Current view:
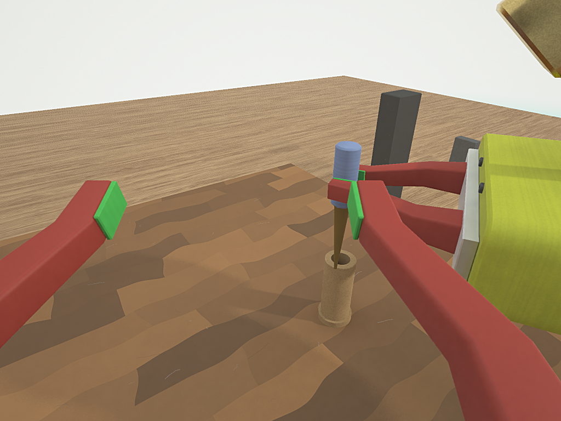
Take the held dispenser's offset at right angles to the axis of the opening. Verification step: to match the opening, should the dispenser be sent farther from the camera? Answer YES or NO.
YES
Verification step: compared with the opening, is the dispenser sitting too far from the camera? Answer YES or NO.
NO
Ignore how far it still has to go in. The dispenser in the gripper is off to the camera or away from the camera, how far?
To the camera, 15 mm.
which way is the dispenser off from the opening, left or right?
left
